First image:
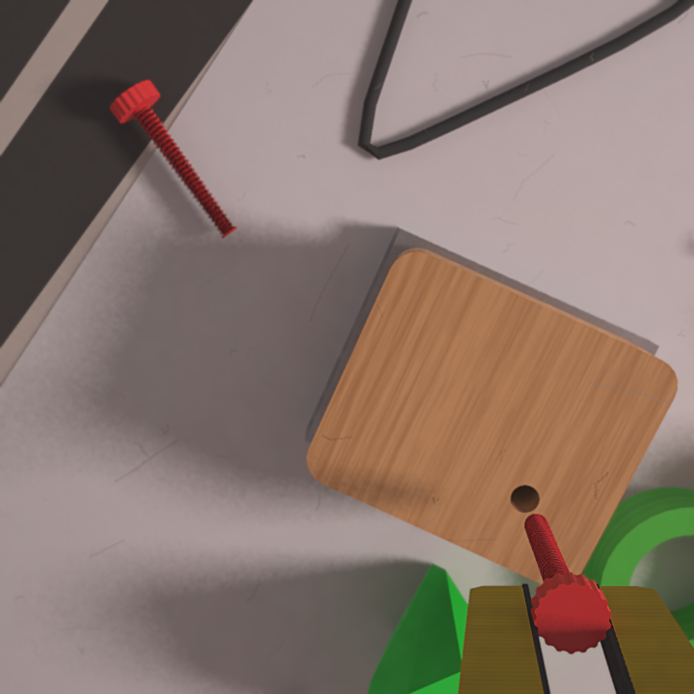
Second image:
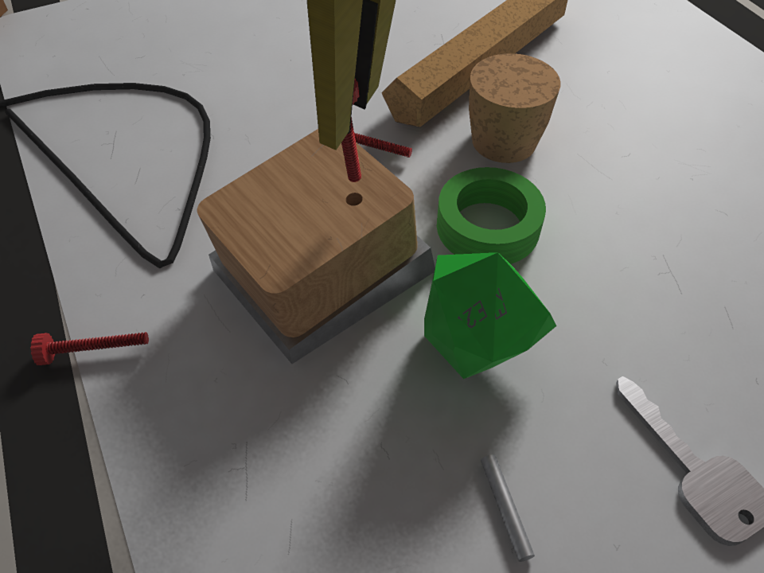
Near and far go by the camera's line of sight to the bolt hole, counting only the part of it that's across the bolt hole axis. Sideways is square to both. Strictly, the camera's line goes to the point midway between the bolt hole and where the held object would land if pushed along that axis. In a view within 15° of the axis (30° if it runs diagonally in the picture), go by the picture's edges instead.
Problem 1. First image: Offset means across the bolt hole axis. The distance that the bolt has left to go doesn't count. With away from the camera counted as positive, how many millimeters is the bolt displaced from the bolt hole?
1 mm
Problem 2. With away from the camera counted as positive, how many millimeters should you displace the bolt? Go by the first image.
-1 mm
